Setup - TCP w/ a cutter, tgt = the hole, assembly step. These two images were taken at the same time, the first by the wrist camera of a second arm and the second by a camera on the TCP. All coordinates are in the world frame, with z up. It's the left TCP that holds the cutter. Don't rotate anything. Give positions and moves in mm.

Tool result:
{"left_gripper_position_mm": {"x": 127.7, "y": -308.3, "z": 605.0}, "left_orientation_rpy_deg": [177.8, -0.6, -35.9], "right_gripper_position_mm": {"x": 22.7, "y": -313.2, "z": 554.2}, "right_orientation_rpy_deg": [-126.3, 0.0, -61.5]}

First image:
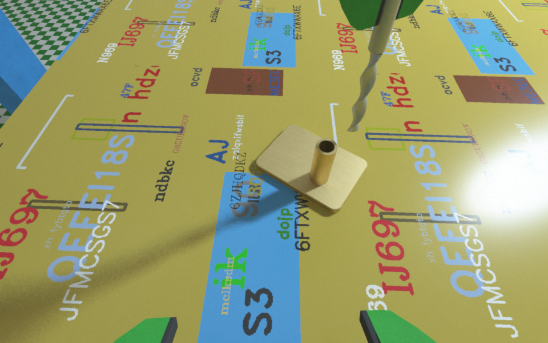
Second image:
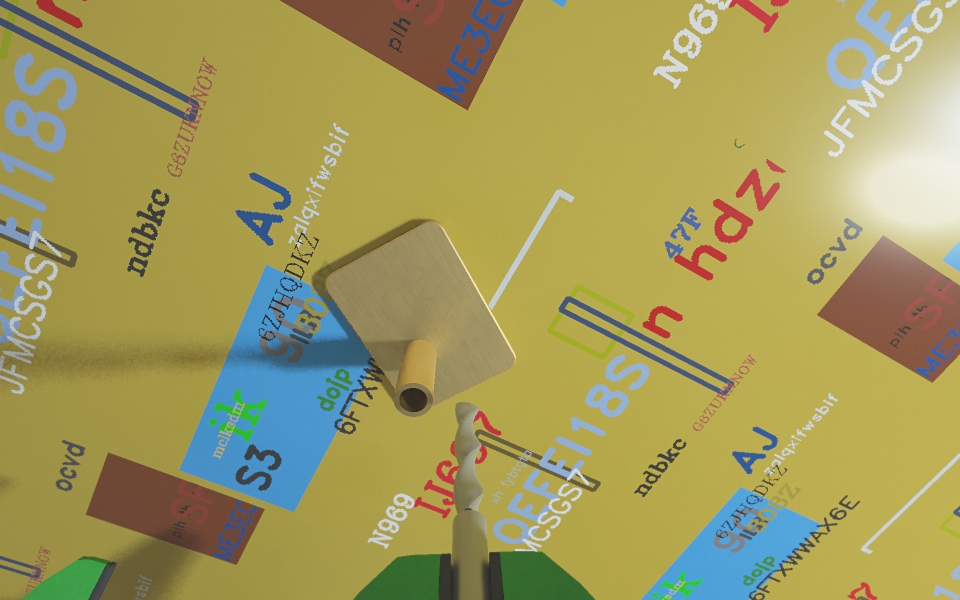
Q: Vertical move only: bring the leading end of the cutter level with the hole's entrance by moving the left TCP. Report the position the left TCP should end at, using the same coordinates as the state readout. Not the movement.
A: {"x": 127.7, "y": -308.3, "z": 600.0}
